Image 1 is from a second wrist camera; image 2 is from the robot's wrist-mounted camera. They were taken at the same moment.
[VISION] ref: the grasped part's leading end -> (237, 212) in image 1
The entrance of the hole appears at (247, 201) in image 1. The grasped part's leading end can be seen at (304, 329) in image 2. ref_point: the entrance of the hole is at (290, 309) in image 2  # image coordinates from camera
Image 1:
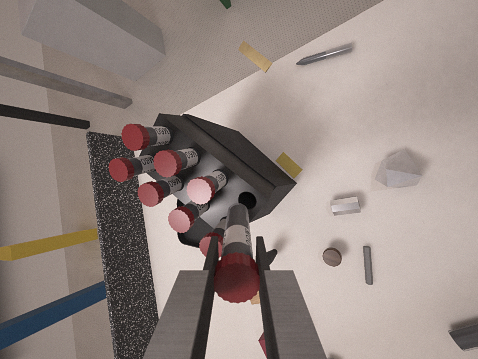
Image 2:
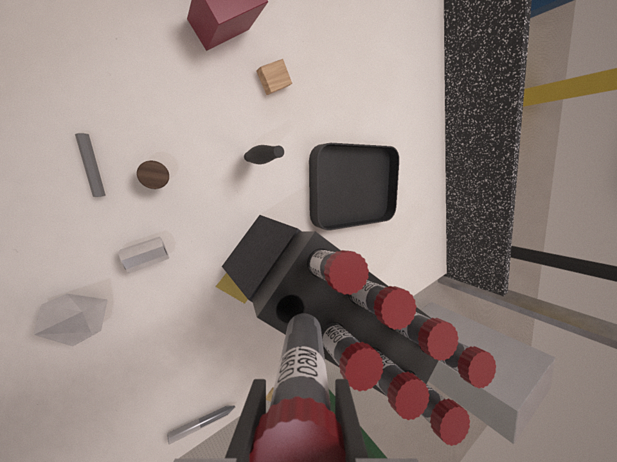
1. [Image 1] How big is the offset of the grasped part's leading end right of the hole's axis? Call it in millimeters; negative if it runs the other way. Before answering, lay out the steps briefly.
Tip at (237, 212), hole at (247, 201)
Gap along the axis ≈ 40.7 mm
Pushed straight in, it lands at (247, 199)
Its miss has a component of 0.1 px left
Scale that way ≈ 0.77 px/mm
Offset = 0.1 / 0.77 = 0.1 mm
=> -0.1

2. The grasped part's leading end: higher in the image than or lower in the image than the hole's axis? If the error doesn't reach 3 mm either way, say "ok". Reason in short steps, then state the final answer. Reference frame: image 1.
Tip at (237, 212), hole at (247, 201)
Gap along the axis ≈ 40.7 mm
Pushed straight in, it lands at (247, 199)
Its miss has a component of 1.3 px up in the image
Scale that way ≈ 0.74 px/mm
Offset = 1.3 / 0.74 = 1.8 mm
=> ok

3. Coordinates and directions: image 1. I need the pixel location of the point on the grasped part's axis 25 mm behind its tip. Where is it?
(237, 223)

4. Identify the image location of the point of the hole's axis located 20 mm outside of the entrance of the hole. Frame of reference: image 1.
(243, 207)

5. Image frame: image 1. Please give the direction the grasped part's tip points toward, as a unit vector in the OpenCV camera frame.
[0.00, -0.25, 0.97]

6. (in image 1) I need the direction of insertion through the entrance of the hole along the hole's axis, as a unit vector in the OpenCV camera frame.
[0.28, -0.25, 0.93]

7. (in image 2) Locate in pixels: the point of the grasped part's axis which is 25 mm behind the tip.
(303, 346)

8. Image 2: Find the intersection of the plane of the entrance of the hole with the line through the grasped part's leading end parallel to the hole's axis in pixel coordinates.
(290, 311)

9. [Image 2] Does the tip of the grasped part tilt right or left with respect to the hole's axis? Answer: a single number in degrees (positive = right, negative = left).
17
